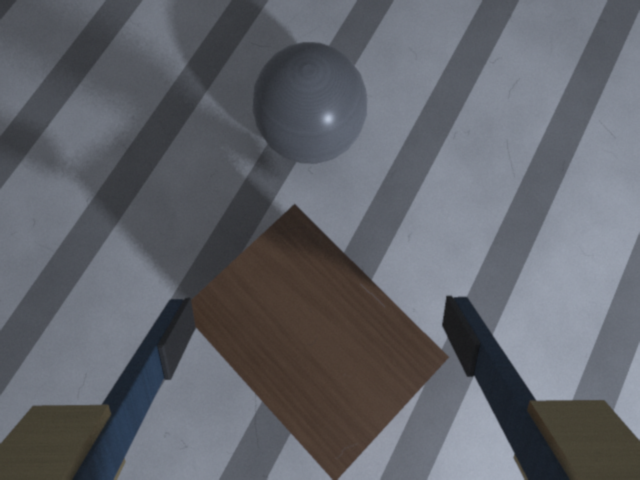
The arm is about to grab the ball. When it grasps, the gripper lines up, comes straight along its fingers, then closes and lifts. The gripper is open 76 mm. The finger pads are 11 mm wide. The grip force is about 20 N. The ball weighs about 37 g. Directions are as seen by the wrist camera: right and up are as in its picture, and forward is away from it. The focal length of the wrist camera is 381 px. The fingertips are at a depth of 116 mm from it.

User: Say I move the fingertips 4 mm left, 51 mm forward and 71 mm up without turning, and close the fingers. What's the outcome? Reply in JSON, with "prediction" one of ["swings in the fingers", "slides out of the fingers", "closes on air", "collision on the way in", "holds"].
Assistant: {"prediction": "holds"}

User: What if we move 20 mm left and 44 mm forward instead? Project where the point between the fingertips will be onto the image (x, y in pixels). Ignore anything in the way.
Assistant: (271, 291)

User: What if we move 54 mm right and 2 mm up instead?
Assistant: (495, 304)

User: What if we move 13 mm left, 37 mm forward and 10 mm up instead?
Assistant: (286, 270)

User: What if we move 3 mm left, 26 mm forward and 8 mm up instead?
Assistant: (310, 276)

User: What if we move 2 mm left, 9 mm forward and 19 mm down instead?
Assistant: (313, 364)

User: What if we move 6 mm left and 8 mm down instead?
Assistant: (299, 339)

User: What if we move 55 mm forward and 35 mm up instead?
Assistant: (319, 209)
